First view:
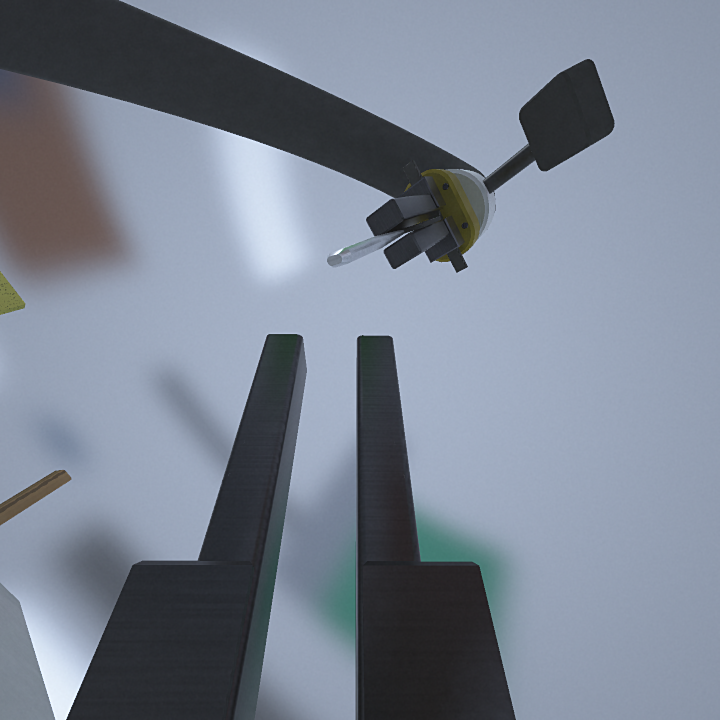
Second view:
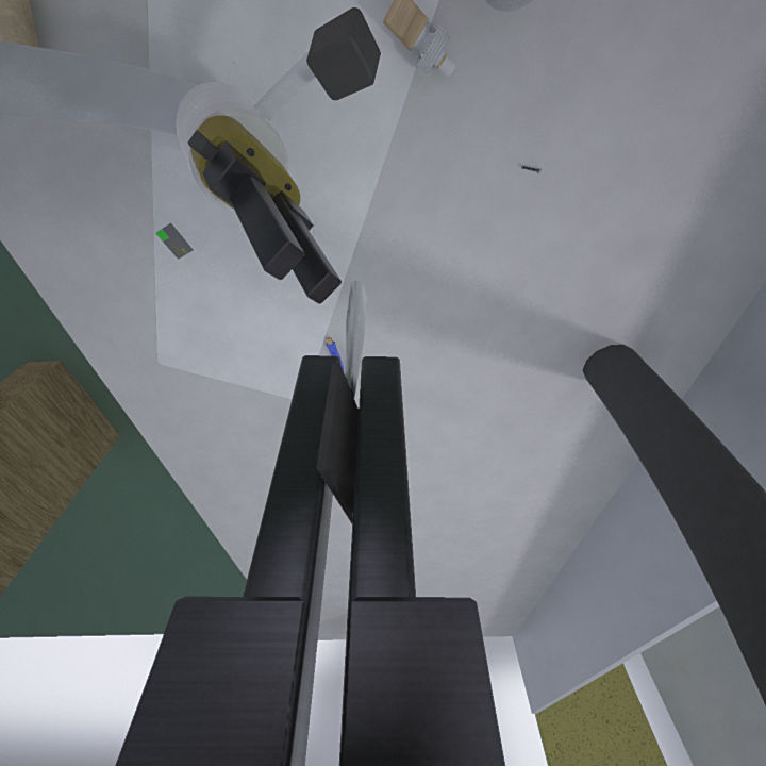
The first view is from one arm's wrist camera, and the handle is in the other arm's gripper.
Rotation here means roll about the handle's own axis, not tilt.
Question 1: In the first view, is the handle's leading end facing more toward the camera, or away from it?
Toward

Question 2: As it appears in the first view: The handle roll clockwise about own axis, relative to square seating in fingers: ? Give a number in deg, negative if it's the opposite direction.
14

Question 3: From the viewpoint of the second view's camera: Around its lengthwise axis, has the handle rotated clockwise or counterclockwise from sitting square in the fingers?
Counterclockwise

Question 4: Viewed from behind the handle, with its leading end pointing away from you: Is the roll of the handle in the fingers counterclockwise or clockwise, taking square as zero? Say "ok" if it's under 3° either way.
Counterclockwise
